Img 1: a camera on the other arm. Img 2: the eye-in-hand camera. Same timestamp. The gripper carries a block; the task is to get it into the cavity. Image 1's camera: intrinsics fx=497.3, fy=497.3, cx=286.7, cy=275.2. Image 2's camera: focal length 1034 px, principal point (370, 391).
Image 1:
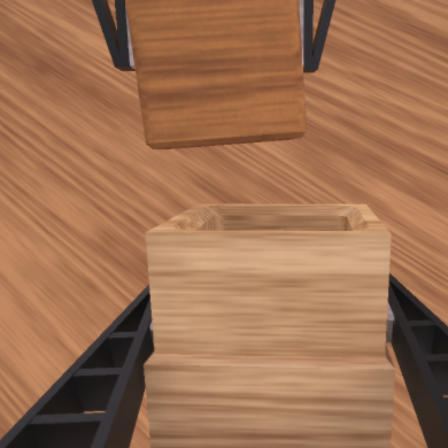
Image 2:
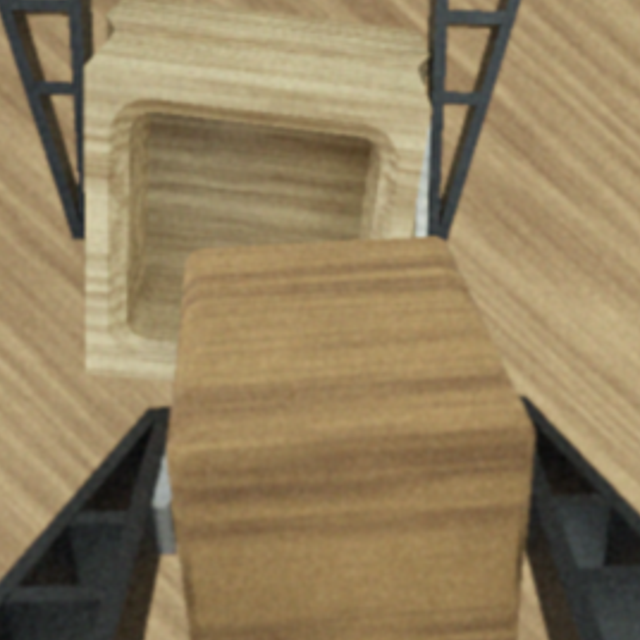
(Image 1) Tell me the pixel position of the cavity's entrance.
(275, 215)
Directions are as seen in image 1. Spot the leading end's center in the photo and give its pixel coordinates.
(229, 143)
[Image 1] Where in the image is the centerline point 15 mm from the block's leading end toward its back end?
(221, 62)
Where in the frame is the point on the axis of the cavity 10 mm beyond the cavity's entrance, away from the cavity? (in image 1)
(275, 161)
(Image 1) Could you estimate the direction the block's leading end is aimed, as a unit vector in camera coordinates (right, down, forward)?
[0.08, 0.96, 0.25]
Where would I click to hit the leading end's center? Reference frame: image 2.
(322, 356)
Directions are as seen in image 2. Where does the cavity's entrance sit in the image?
(248, 249)
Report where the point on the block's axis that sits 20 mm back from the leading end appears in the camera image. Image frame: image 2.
(338, 457)
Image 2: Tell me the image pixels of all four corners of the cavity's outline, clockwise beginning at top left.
(126, 113), (385, 144), (354, 367), (123, 345)
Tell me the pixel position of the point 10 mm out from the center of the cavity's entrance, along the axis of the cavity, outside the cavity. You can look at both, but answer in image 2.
(243, 283)
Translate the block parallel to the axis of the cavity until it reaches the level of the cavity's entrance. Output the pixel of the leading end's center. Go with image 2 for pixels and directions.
(322, 306)
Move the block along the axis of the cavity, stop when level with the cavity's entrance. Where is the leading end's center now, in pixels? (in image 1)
(231, 210)
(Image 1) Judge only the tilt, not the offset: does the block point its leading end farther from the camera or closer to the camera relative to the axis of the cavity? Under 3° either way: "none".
none
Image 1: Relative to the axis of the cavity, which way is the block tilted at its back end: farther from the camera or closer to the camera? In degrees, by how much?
1° farther
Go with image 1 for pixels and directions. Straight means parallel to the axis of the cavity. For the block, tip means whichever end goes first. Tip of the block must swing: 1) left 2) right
1
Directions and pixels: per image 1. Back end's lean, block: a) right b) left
b
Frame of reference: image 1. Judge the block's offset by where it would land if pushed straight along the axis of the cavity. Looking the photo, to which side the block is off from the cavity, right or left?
Left
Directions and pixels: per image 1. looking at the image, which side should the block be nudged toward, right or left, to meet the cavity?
right
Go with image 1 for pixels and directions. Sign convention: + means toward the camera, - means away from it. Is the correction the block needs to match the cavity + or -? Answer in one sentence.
The correction is +.
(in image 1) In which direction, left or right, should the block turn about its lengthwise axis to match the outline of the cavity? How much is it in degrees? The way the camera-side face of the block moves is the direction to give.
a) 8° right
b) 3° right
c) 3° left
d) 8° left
d
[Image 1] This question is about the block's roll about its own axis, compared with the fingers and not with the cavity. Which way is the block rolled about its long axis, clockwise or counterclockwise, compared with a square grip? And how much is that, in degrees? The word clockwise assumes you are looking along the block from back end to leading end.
0°
